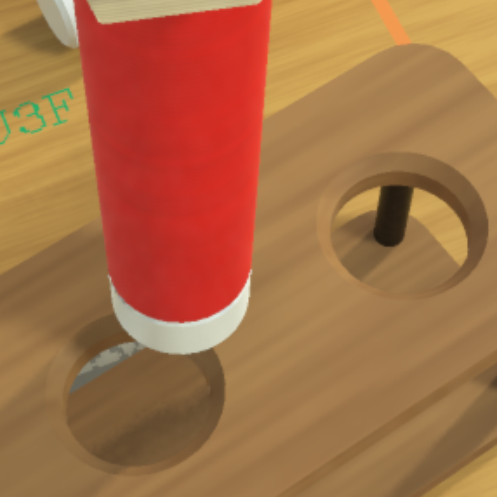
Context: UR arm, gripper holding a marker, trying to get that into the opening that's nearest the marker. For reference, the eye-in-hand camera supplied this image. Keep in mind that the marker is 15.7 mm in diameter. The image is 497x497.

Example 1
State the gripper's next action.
Swing the marker's tail end 3° to the left, pivoting on its bottom. Move the marker 7.0 mm to the left and 8.1 mm toward the viewer. Then guide it straight in.
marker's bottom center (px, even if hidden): [180, 296]
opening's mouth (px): [135, 390]
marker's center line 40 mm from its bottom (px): [174, 75]
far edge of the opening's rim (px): [124, 324]
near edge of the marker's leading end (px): [190, 349]
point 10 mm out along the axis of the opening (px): [126, 354]
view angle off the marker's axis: 28°
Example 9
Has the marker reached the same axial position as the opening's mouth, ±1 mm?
no
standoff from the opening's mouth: 5.9 mm
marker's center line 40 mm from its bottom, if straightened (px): [153, 79]
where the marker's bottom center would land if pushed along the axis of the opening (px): [183, 319]
